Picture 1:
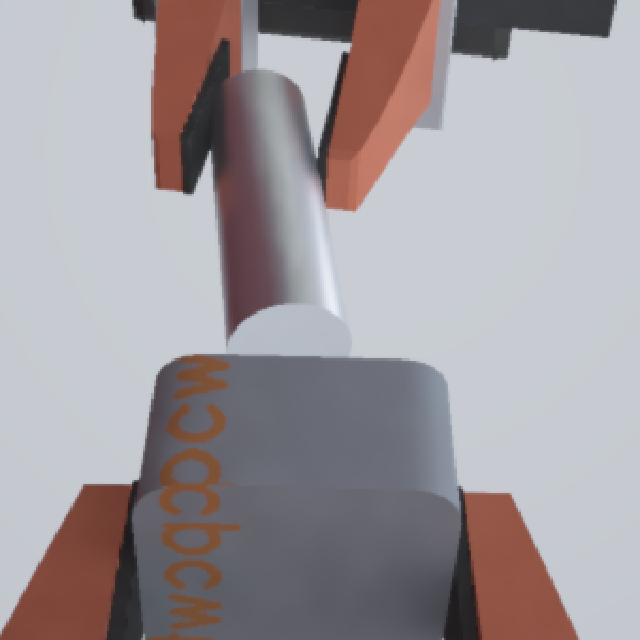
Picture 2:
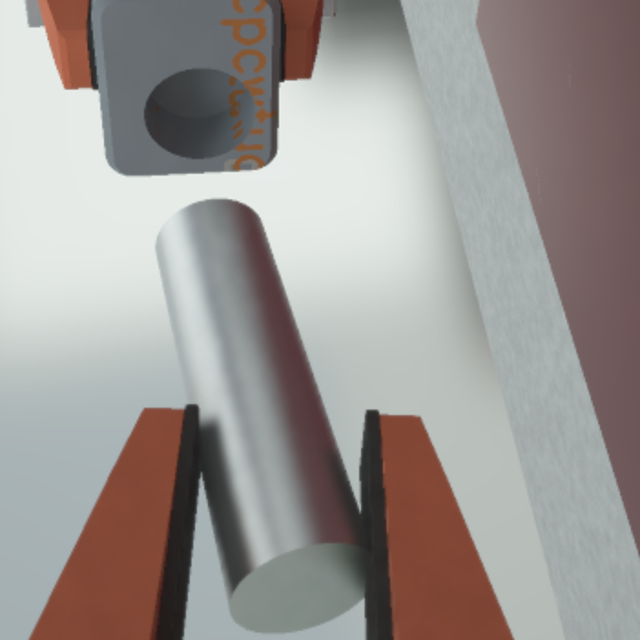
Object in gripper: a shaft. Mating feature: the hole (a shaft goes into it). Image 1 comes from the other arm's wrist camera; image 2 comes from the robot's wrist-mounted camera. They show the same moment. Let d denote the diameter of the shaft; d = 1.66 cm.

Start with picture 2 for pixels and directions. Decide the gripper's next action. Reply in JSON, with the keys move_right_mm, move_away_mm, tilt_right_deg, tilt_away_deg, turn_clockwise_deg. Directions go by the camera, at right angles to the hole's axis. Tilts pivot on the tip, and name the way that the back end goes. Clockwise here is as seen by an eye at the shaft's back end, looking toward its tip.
{"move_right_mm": -0.2, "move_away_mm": -4.1, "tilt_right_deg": -8, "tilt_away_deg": 0, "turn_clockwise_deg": 0}
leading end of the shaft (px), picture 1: (289, 349)
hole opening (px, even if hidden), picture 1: (285, 495)
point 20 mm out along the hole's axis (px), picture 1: (290, 364)
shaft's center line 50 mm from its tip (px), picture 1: (259, 130)
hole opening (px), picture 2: (200, 114)
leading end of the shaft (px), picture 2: (210, 241)
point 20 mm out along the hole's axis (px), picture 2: (205, 191)
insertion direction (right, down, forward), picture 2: [-0.12, -0.58, 0.80]
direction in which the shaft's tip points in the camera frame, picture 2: [-0.25, -0.57, 0.78]
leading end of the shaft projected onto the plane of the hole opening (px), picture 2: (202, 134)
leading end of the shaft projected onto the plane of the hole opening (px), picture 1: (281, 518)
